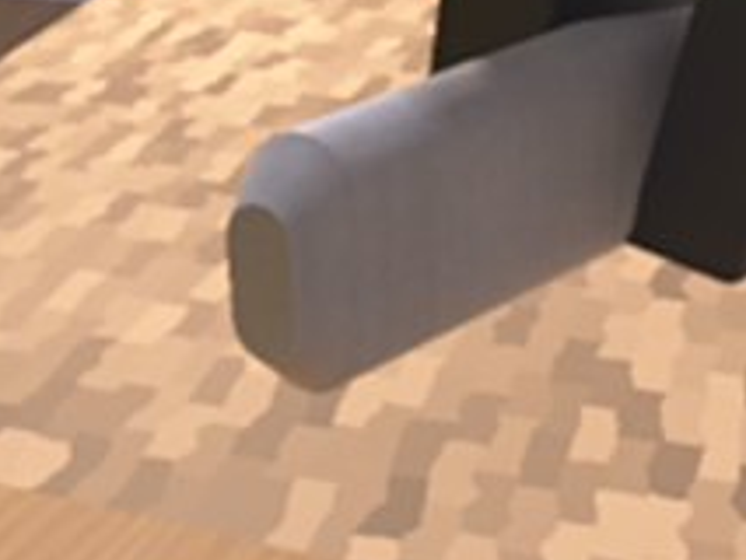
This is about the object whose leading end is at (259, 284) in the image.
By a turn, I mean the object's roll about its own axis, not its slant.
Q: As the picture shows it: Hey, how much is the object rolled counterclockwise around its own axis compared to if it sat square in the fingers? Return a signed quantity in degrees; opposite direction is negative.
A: 16

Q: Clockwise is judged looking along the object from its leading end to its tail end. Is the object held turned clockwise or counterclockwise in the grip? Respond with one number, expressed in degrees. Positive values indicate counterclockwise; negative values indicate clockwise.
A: 16

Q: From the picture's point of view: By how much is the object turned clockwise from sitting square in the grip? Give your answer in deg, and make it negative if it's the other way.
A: -16
